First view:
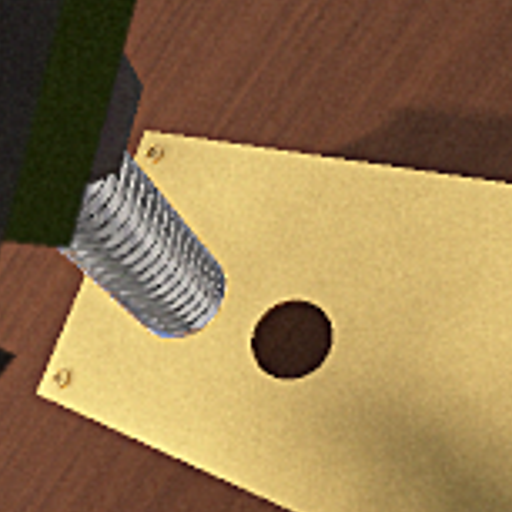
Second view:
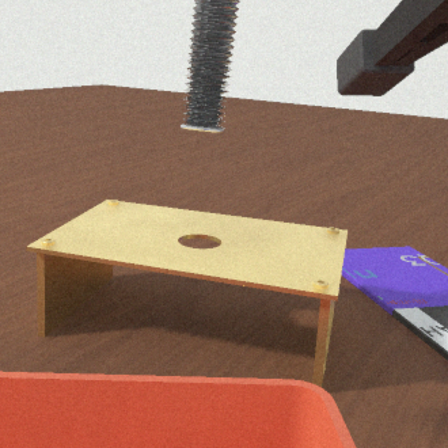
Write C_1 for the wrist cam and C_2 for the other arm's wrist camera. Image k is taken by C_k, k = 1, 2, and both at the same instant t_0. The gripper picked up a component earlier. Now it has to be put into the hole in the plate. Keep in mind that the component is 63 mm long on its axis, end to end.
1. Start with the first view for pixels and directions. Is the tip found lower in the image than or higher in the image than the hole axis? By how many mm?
lower, 4 mm
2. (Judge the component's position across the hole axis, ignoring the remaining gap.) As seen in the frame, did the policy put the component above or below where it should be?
Below
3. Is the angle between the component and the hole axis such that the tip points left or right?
left
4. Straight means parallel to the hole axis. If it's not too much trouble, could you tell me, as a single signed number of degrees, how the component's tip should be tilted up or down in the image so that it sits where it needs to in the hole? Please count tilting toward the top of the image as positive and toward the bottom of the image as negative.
+6°
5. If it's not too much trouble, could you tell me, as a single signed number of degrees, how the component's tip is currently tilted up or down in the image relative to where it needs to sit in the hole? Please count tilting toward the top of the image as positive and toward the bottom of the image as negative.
-6°
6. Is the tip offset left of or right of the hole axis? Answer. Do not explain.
left
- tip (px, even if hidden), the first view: (181, 295)
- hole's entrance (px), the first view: (290, 339)
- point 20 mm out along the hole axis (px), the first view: (248, 310)
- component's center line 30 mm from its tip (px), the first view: (94, 204)
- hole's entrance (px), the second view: (199, 241)
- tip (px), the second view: (201, 130)
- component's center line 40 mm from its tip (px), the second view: (215, 14)
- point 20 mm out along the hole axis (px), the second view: (202, 189)
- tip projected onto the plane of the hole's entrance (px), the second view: (196, 244)
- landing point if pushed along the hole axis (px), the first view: (282, 358)
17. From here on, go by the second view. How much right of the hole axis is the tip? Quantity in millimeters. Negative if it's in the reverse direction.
-1
